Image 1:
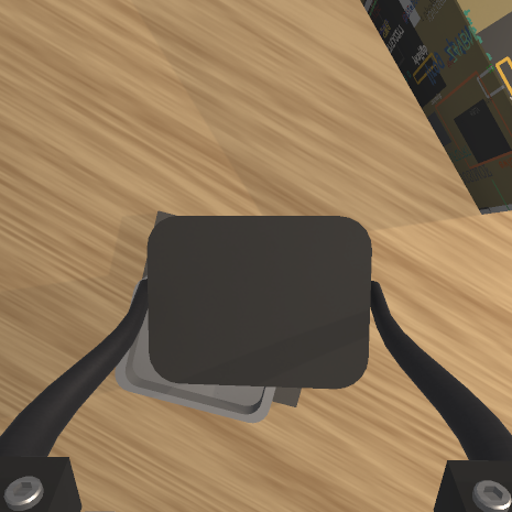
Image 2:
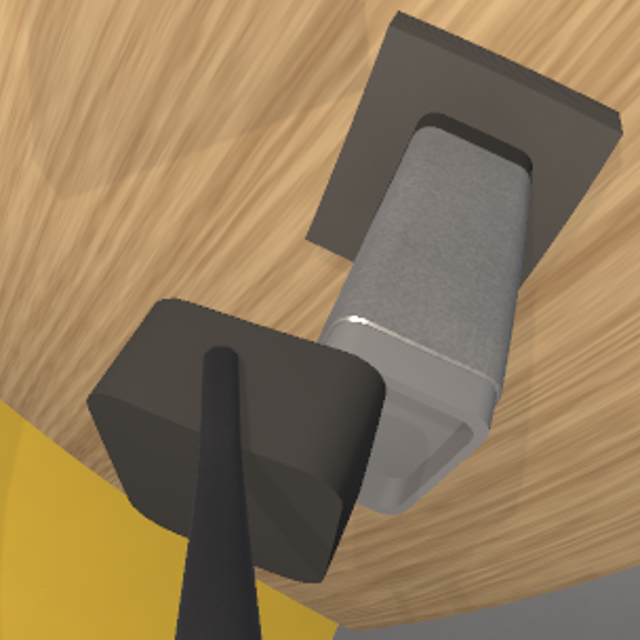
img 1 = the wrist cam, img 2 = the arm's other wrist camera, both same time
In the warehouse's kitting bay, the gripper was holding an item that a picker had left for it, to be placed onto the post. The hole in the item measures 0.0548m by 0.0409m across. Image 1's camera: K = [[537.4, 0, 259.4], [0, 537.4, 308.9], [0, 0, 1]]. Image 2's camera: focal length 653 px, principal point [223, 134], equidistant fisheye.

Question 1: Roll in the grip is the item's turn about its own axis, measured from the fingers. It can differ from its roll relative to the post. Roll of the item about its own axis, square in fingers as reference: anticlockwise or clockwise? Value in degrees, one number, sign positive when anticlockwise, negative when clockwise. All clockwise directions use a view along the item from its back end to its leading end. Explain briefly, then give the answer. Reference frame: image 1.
Across its leading end, its midline runs from [264, 367] to [265, 219]
Square in the fingers, that would run from [264, 367] to [265, 219]
So it's rolled about 0°
=> 0
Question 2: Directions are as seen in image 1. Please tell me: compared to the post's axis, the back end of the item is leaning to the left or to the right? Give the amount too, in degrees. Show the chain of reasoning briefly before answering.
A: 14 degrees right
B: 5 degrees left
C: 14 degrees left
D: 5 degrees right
Leading end at [264, 294]
20 mm back along its center line: [257, 301]
If it were straight, that would be at [263, 301]
The difference has a component of 6.0 px to the left
At about 3.69 px/mm, that's 6.0 / 3.69 = 1.6 mm
Its back end leans asin(1.6 / 20) = 5° that way, so its leading end points to the right
=> B
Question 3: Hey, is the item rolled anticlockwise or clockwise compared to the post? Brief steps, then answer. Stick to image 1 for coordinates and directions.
Across its leading end, its midline runs from [264, 367] to [265, 219]
Matched to the post, that would run from [246, 364] to [284, 222]
So it's rolled about 14° anticlockwise
=> Anticlockwise
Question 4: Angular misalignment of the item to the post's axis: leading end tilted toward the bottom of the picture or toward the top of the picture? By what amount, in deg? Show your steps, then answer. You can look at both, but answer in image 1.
Leading end at [264, 294]
20 mm back along its center line: [257, 301]
If it were straight, that would be at [263, 301]
The difference has a component of 0.3 px toward the top of the picture
At about 3.67 px/mm, that's 0.3 / 3.67 = 0.1 mm
Its back end leans asin(0.1 / 20) = 0° that way
=> 0 degrees
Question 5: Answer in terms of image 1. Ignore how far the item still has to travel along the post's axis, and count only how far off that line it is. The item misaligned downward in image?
No
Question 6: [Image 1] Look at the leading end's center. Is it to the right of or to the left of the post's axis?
Right
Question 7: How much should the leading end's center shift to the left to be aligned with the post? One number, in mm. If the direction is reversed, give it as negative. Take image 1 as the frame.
+21.4
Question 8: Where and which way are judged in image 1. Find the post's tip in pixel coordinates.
[202, 351]
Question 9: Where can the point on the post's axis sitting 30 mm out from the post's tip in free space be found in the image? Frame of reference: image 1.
[188, 372]
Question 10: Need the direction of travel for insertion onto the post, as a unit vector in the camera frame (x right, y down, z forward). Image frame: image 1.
[0.02, -0.12, 0.99]
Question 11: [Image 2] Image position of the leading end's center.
[264, 413]
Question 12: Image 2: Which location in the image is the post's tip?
[366, 447]
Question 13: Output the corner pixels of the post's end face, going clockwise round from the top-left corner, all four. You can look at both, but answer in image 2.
[326, 347], [499, 426], [395, 519], [260, 458]
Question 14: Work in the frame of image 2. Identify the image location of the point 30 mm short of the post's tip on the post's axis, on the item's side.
[321, 556]
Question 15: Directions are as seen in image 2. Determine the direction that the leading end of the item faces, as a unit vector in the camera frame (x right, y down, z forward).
[0.43, -0.54, 0.72]
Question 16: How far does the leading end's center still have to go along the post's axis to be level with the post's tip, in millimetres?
13.3 mm
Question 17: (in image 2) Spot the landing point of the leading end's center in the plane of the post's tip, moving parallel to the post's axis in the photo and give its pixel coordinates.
[289, 367]
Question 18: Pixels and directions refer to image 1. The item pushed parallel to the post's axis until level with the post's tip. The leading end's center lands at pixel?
[265, 291]
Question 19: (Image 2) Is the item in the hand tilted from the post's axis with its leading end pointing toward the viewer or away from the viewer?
Toward
